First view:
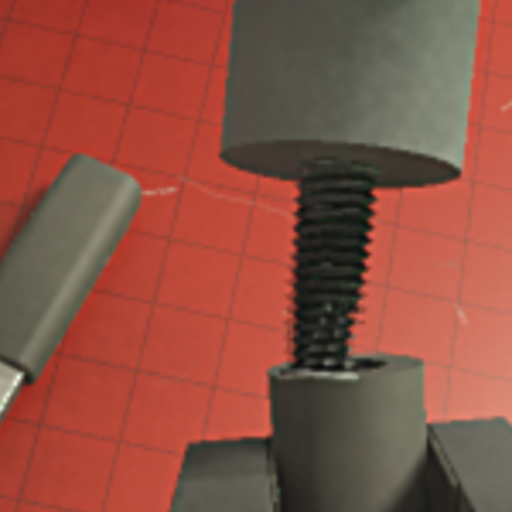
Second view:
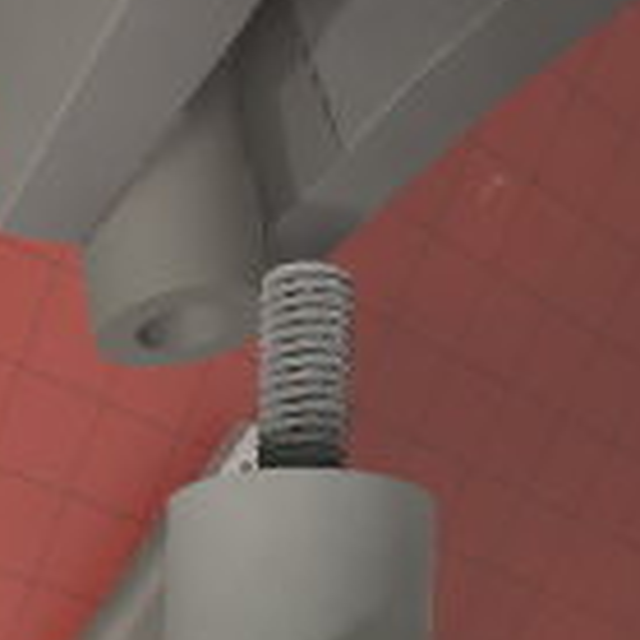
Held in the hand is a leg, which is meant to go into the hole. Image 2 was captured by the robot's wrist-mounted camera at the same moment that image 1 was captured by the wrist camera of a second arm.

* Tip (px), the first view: (318, 377)
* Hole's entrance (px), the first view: (344, 365)
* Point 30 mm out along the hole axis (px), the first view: (330, 68)
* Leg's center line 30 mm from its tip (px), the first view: (350, 51)
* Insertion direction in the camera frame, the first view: [0.07, 0.96, 0.25]
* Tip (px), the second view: (307, 280)
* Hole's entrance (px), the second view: (185, 328)
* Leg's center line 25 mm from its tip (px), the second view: (298, 571)
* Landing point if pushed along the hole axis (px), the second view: (305, 270)
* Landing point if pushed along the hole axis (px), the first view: (318, 387)
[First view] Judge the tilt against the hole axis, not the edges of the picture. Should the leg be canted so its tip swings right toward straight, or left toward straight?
Right
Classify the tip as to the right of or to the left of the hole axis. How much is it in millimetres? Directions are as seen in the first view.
Left, 2.8 mm
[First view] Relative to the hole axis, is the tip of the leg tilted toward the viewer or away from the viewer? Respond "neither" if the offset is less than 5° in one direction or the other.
Toward
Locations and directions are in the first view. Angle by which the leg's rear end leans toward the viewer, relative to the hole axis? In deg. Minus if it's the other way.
-8
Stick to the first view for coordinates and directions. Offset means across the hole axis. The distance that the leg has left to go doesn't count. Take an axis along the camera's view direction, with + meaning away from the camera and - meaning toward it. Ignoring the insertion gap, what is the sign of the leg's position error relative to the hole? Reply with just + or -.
-
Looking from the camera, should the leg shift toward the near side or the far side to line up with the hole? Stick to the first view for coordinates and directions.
Far side
